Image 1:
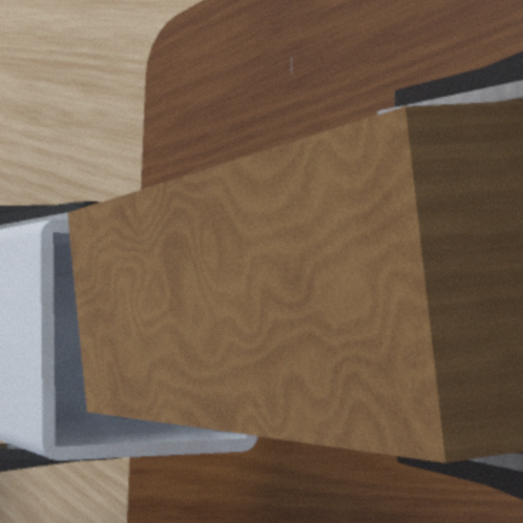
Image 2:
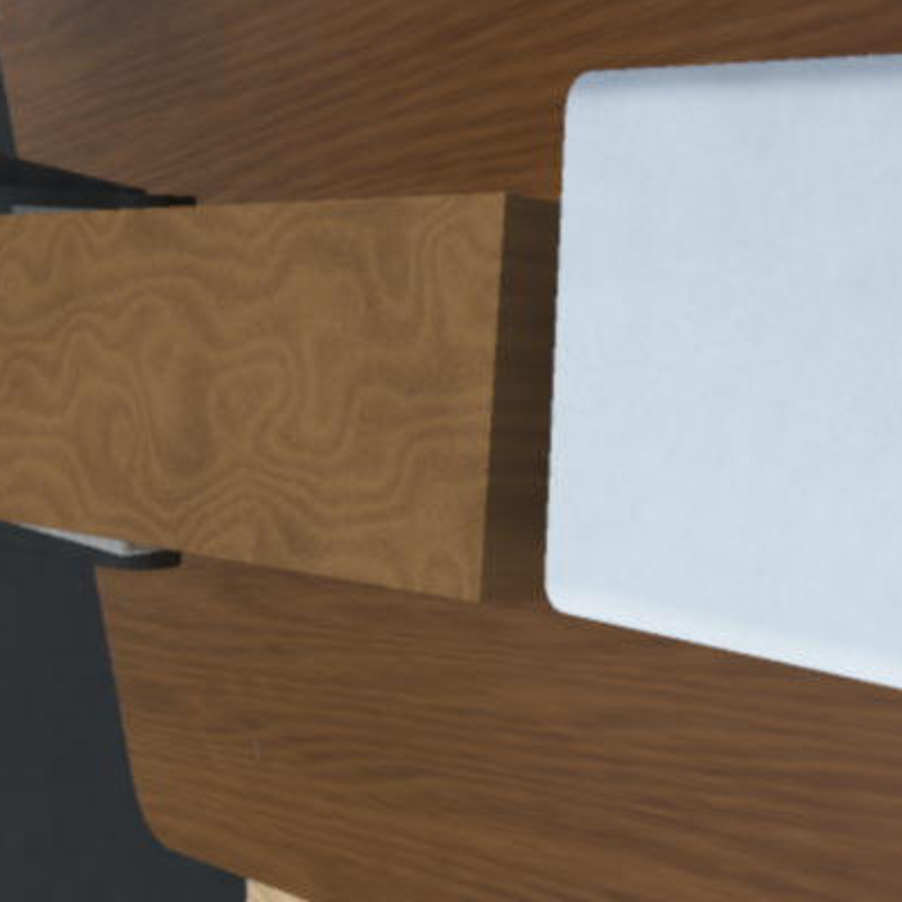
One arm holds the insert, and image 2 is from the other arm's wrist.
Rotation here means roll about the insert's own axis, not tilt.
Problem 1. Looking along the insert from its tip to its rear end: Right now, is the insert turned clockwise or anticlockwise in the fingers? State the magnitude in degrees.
Clockwise, 5°

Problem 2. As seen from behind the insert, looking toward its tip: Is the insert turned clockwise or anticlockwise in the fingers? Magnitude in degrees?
Anticlockwise, 5°

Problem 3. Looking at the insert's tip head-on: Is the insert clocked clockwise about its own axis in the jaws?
Yes
